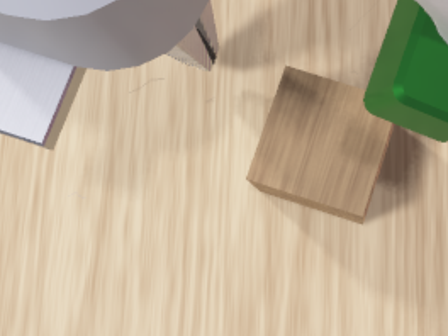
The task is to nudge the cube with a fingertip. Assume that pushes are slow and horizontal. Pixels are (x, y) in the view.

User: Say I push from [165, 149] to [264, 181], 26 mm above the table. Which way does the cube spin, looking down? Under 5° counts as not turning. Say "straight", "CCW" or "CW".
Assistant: CCW
